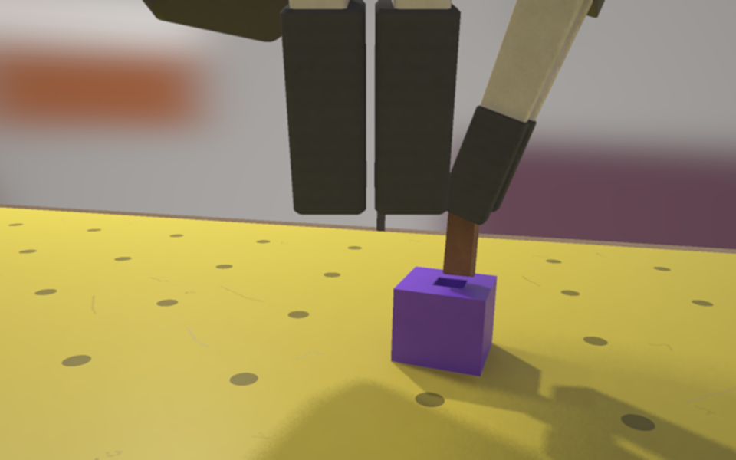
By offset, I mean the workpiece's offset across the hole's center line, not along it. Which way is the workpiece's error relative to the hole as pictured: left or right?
Right
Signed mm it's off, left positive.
-2.2 mm
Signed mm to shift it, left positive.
2.2 mm
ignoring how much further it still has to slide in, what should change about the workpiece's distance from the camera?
make it farther
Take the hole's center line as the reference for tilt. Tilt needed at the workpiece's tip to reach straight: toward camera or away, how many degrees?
Away, 16°
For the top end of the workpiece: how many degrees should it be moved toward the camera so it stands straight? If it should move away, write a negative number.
+16°
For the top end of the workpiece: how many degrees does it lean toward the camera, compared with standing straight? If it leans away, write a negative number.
-16°
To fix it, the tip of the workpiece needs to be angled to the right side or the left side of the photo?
It needs to be angled to the right side.
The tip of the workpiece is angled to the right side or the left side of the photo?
It is angled to the left side.
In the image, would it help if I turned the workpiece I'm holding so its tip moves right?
Yes
